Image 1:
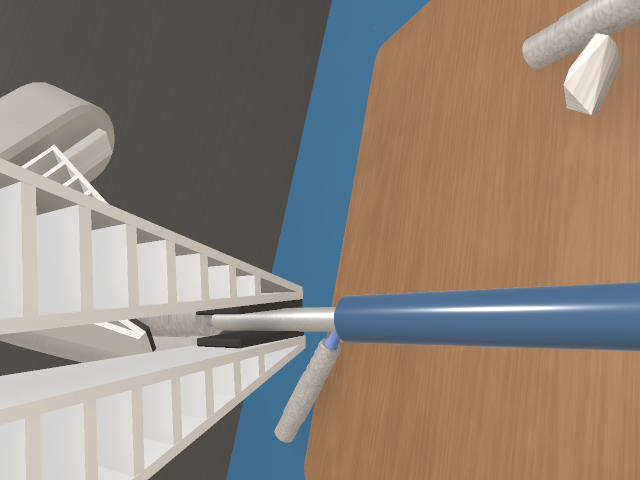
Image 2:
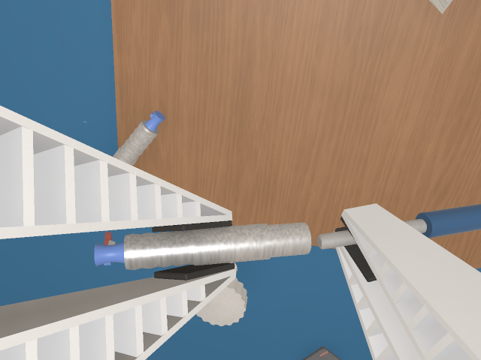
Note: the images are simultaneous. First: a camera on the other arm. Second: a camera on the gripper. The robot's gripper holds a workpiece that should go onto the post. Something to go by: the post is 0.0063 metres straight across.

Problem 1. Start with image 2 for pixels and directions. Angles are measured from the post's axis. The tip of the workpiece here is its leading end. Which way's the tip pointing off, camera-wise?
Toward the camera.
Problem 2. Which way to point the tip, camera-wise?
Away from the camera.
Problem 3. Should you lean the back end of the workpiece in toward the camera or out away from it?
toward
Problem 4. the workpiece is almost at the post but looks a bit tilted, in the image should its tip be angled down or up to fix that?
its tip should be angled up.
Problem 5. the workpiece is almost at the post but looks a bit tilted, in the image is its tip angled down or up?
its tip is angled down.
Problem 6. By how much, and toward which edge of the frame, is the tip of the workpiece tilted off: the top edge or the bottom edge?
4.1° toward the bottom edge
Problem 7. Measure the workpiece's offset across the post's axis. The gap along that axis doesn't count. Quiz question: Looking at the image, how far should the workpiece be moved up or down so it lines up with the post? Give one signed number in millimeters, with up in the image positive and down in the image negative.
-2.4 mm
